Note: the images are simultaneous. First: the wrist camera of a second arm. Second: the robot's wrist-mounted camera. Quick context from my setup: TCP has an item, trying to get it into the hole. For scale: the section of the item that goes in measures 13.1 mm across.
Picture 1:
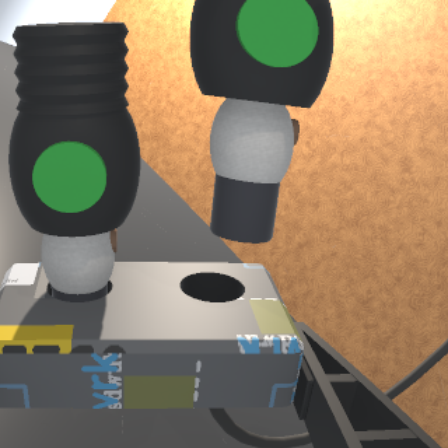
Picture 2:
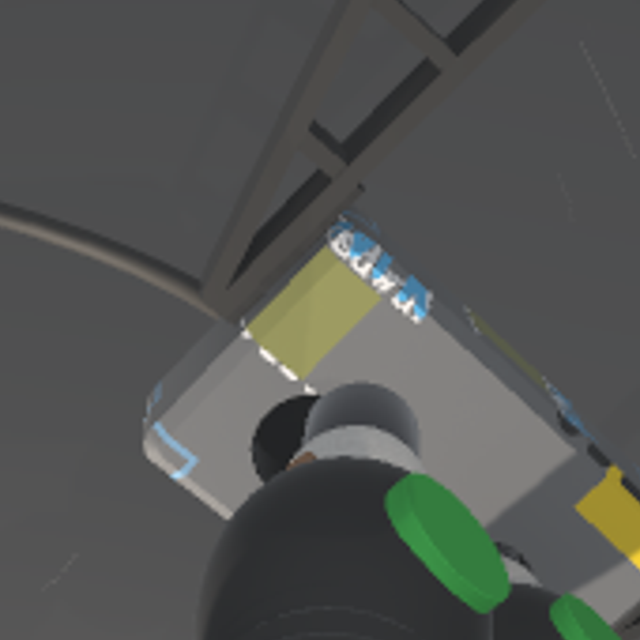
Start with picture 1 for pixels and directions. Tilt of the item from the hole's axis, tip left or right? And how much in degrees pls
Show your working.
Tip at (241, 234)
30 mm back along its center line: (257, 88)
If it were straight, that would be at (251, 89)
The difference has a component of 5.9 px right
At about 5.24 px/mm, that's 5.9 / 5.24 = 1.1 mm
Its rear end leans asin(1.1 / 30) = 2° that way, so its tip points left
Answer: 2° left
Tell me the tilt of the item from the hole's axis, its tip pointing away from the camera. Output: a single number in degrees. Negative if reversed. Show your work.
Tip at (241, 234)
30 mm back along its center line: (257, 88)
If it were straight, that would be at (251, 89)
The difference has a component of 2.6 px farther from the camera
At about 0.68 px/mm, that's 2.6 / 0.68 = 3.8 mm
Its rear end leans asin(3.8 / 30) = 7° that way, so its tip points closer to the camera
Answer: -7
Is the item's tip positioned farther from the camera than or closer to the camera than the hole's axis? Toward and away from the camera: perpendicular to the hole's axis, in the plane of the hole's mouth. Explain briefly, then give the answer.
Picture 1: tip at (241, 234), hole at (212, 286)
Picture 2: tip at (362, 432), hole at (311, 449)
Let g be the gap along the axis, d the offset away from picture 1's camera, and s the offset to the right in picture 1
s ≈ 5.2 mm
In picture 1 it looks 11.2 mm out along the axis: 0.89 g + 0.45 d - 0.01 s = 11.2
In picture 2 it looks 6.1 mm across the axis (right is positive): -0.88 d - 0.47 s = 6.1
Solving: g = 17.6 mm, d = -9.7 mm
Answer: closer
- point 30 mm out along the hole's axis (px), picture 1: (221, 162)
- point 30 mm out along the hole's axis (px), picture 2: (327, 559)
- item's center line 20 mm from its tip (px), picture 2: (354, 515)
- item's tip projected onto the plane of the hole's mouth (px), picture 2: (350, 376)
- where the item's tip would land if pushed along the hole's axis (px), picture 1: (233, 308)
